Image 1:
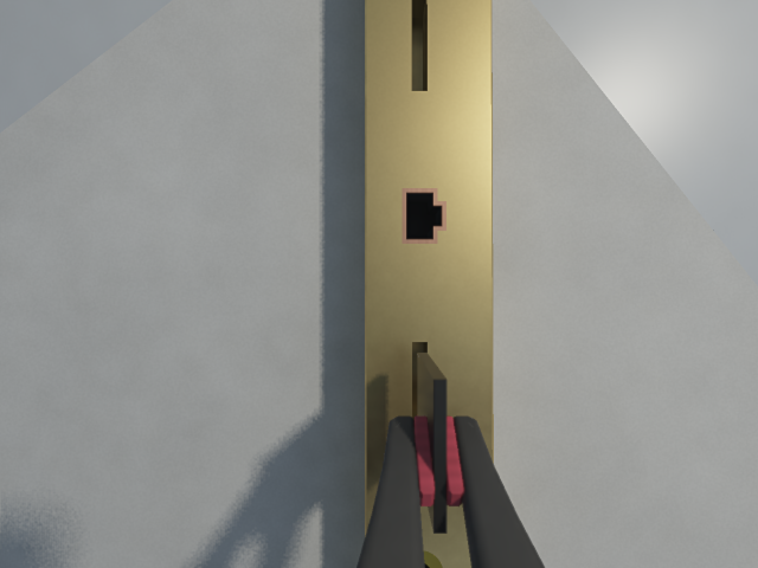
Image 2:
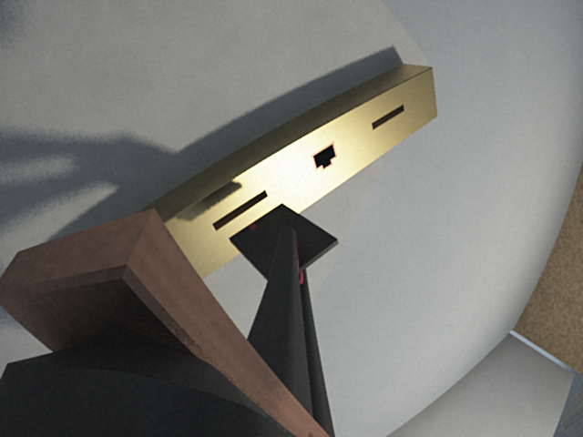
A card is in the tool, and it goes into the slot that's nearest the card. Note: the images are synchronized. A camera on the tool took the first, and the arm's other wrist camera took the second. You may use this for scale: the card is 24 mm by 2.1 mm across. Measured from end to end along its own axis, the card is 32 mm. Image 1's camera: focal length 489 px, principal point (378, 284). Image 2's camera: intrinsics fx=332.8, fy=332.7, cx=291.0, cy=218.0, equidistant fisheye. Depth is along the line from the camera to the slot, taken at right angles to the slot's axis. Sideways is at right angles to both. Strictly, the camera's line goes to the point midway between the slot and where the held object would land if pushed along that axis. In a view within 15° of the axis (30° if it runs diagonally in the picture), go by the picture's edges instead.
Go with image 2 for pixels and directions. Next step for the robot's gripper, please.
It's lined up and straight, so guide it straight in.

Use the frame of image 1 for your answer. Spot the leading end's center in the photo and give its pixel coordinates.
(422, 406)

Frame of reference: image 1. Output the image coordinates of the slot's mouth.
(419, 394)

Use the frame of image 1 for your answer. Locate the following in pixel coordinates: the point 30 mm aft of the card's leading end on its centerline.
(438, 452)

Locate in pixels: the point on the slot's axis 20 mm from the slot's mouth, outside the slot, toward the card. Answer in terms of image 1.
(428, 414)

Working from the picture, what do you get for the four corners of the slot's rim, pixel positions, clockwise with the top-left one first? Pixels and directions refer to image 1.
(412, 342), (427, 342), (427, 446), (412, 446)

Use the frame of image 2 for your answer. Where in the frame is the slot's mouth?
(241, 209)

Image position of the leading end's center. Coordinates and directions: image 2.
(256, 221)

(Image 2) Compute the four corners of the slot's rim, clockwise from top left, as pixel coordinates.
(212, 223), (265, 189), (268, 196), (216, 231)

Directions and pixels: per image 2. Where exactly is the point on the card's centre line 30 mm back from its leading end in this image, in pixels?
(304, 261)

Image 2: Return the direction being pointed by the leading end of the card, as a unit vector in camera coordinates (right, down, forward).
[-0.55, -0.38, 0.74]

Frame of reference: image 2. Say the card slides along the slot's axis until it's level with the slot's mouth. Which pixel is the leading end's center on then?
(240, 208)

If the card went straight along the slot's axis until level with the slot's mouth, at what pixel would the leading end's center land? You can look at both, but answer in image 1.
(417, 394)
